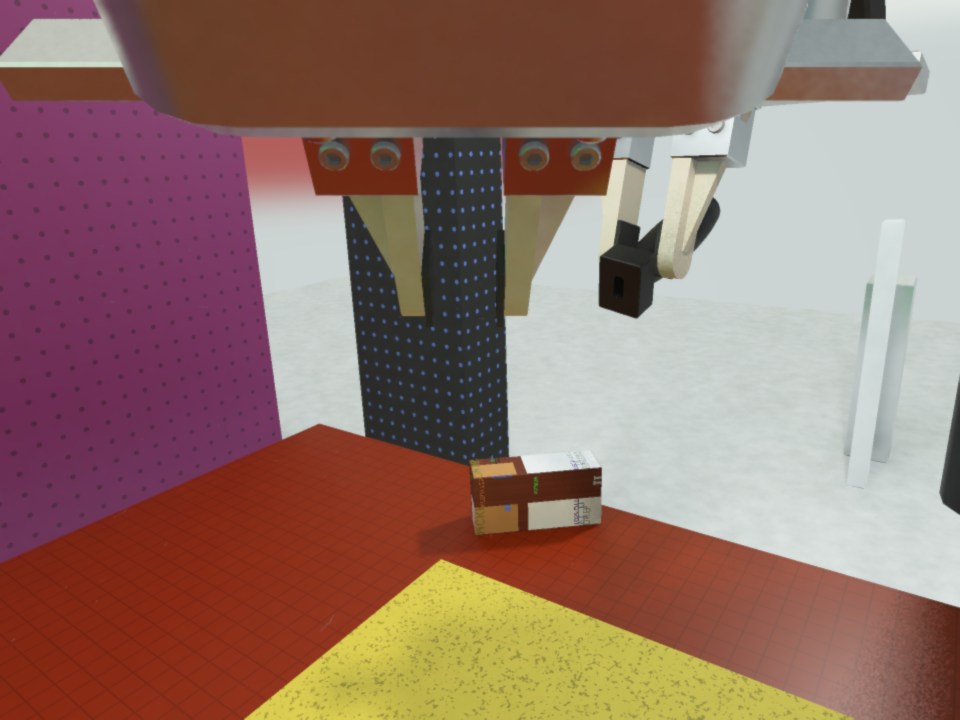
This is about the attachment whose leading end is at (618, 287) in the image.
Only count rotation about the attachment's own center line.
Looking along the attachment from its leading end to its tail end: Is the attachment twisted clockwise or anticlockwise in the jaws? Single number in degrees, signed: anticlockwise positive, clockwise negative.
-11

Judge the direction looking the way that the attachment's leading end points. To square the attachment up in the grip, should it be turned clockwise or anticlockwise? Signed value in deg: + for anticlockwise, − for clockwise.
-11

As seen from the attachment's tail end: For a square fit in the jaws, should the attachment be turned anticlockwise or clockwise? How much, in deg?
11° clockwise
